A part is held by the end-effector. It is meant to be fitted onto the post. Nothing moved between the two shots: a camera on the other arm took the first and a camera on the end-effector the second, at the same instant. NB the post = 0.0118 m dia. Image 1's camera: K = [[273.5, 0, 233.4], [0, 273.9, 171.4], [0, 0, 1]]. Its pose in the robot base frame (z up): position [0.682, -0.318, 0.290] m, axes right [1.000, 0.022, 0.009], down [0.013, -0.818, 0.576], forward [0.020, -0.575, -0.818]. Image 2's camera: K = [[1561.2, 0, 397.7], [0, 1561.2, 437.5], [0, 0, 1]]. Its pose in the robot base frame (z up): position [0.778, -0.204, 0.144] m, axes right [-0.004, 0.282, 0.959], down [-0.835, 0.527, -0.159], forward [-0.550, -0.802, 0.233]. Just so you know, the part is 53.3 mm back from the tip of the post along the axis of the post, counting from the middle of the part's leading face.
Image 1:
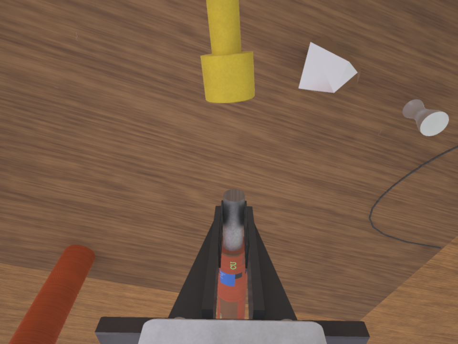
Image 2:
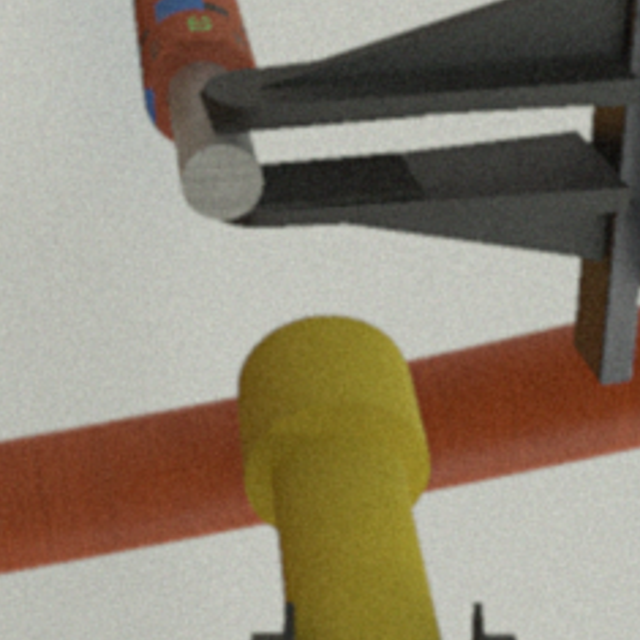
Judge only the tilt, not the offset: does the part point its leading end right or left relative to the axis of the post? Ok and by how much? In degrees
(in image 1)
6° right

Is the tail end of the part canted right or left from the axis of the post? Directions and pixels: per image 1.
Left

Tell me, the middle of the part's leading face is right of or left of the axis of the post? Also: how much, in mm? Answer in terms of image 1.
2.7 mm left

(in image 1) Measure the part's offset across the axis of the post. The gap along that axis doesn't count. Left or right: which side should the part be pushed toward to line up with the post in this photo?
right

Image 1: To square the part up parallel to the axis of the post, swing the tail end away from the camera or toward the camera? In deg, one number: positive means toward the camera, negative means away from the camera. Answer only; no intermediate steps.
2

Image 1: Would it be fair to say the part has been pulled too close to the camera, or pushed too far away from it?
pulled

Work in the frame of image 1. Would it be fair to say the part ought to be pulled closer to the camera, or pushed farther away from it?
pushed
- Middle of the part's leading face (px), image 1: x=230, y=97
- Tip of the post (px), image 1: x=234, y=195
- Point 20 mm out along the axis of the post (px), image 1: x=235, y=161
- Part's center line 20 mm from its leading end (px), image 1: x=226, y=44
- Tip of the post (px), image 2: x=221, y=183
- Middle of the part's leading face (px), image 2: x=323, y=384
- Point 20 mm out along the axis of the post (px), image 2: x=234, y=243
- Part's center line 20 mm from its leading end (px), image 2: x=340, y=494
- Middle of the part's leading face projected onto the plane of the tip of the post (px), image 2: x=273, y=197
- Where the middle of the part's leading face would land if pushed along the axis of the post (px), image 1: x=228, y=203
